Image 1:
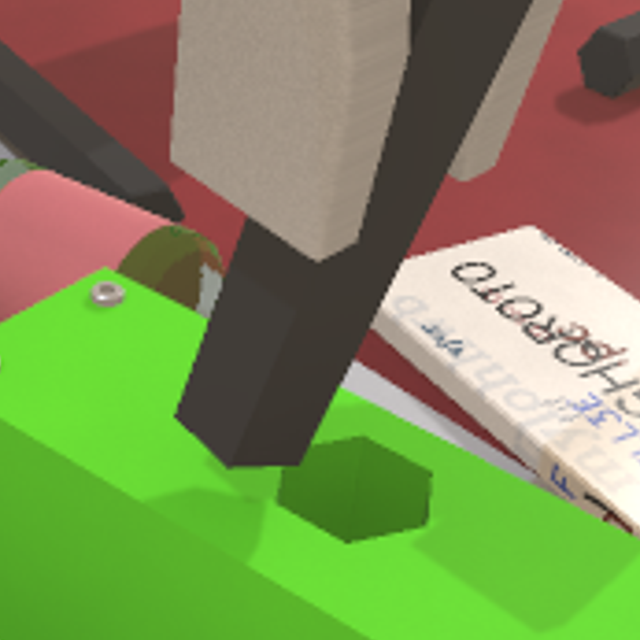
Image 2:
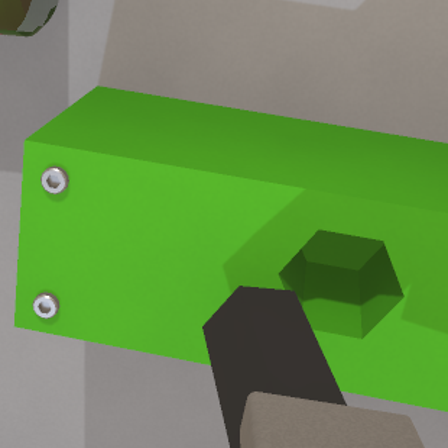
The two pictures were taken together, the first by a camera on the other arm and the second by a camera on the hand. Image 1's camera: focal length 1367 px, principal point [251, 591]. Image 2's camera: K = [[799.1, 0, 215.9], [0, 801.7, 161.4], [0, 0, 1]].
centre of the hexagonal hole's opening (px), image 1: [355, 487]
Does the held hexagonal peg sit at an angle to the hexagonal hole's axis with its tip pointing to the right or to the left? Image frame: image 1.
left
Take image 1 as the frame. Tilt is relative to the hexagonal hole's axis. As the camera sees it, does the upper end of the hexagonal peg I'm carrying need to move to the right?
No
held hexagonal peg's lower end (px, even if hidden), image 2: [256, 328]
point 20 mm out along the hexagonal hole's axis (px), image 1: [379, 337]
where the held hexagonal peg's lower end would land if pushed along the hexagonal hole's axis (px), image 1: [240, 467]
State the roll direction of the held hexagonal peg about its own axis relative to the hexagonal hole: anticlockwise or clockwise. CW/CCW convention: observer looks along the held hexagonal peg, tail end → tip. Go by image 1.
clockwise
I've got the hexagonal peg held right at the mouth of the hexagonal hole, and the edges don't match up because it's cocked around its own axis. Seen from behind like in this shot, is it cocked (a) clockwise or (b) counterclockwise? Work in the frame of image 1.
a
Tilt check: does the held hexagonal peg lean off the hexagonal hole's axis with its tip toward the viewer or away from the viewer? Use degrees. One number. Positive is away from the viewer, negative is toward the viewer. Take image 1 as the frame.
11
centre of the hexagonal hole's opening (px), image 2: [340, 285]
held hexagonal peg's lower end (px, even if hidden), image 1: [244, 417]
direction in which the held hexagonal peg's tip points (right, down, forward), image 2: [-0.14, -0.36, 0.92]
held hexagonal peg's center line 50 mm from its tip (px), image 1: [412, 25]
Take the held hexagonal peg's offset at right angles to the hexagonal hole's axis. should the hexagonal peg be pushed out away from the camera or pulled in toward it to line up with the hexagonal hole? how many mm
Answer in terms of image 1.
pulled in toward the camera, 1.1 mm
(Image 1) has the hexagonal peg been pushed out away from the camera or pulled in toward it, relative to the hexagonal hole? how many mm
pushed out away from the camera, 1.1 mm
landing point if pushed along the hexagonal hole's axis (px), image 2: [260, 306]
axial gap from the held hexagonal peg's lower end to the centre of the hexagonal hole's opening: 7.0 mm
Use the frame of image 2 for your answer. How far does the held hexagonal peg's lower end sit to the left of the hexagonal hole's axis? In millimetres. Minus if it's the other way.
12.1
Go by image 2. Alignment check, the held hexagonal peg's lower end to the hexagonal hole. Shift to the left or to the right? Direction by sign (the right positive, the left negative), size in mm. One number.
12.1
